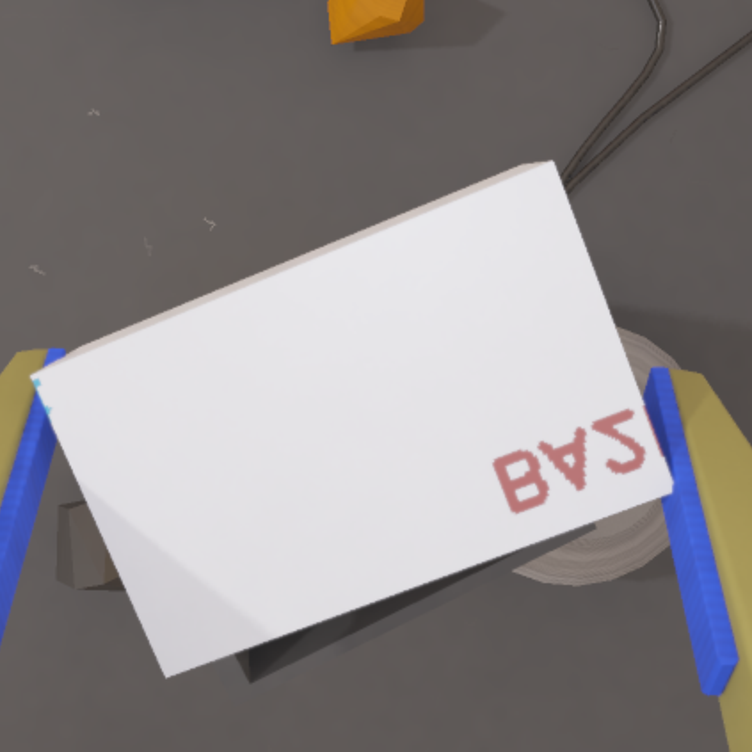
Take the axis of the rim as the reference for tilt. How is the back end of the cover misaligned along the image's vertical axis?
Tilted down
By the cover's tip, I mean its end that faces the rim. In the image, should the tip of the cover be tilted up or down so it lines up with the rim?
down
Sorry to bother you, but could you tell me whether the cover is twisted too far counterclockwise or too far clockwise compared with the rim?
Clockwise
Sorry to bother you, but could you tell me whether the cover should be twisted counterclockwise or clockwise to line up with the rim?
Counterclockwise
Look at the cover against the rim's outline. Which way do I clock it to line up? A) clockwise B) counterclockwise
B
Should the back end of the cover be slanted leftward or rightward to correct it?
It should be slanted rightward.
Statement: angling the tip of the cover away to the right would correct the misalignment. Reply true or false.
false
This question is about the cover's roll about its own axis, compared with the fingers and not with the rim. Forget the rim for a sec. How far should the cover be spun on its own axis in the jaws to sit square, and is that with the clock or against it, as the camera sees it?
23.8 degrees with the clock
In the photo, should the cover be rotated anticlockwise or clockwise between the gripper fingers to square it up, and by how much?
It should be rotated 23.8° clockwise between the fingers.
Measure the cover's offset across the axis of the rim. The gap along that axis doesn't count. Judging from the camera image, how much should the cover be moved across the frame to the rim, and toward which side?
2.4 mm toward the right
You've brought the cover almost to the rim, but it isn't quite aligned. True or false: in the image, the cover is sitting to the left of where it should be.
True
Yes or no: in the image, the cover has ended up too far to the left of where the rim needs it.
Yes
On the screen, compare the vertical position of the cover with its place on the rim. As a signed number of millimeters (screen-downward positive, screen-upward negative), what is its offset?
-17.1 mm
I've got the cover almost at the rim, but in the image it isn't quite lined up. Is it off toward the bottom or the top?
top
